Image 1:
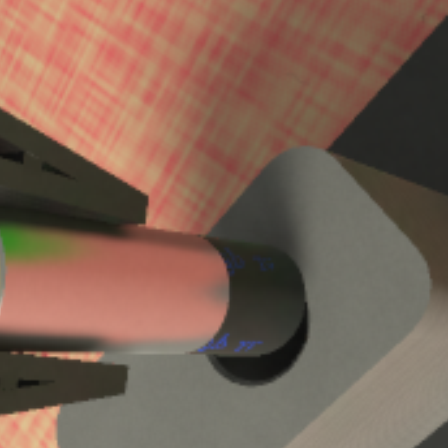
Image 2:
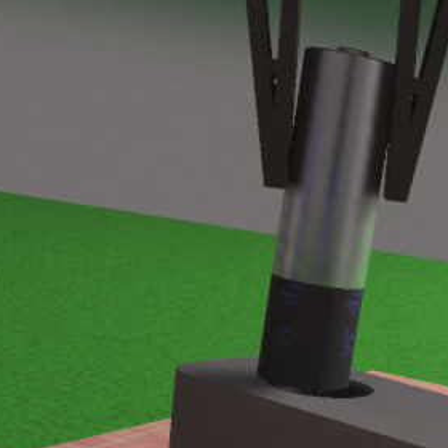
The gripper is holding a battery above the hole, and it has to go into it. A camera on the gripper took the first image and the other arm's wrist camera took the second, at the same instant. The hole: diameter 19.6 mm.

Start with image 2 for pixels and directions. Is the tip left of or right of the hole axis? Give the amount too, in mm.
left, 3.7 mm
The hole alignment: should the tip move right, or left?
right
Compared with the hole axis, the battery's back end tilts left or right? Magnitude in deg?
right, 3 degrees
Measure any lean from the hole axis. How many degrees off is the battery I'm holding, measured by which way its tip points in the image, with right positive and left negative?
-3°
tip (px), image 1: (257, 300)
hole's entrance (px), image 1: (253, 322)
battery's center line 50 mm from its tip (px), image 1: (41, 283)
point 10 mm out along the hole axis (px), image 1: (217, 317)
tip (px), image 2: (302, 380)
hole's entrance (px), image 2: (321, 385)
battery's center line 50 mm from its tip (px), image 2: (340, 133)
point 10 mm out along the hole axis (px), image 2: (326, 337)
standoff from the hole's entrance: 0.5 mm
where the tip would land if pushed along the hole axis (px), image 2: (302, 383)
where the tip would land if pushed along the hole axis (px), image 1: (259, 300)
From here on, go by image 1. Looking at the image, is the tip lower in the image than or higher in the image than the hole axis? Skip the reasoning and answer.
higher
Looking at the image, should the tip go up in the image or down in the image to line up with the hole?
down
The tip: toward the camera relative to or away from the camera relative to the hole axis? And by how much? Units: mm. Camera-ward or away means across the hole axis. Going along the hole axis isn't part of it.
toward, 0.4 mm
